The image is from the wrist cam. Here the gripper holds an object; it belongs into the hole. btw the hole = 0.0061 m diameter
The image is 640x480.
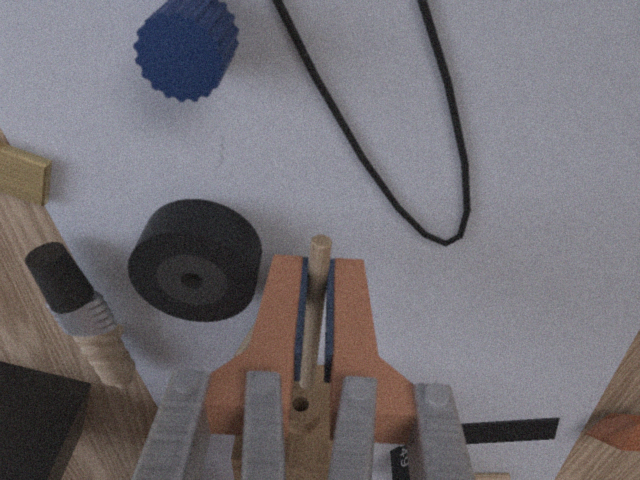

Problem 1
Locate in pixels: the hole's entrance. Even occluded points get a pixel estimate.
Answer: (300, 404)
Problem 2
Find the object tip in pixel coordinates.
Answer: (306, 383)
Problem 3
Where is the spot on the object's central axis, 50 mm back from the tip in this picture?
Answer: (317, 278)
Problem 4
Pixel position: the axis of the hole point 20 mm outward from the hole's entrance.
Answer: (301, 372)
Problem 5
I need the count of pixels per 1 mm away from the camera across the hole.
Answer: 2.5
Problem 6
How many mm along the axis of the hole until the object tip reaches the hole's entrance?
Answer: 19.7 mm
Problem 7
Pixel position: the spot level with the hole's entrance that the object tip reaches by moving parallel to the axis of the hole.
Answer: (305, 413)
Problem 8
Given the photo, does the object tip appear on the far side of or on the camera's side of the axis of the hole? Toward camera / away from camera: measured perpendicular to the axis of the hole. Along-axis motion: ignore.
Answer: camera's side
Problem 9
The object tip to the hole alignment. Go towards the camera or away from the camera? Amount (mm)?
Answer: away, 3.8 mm
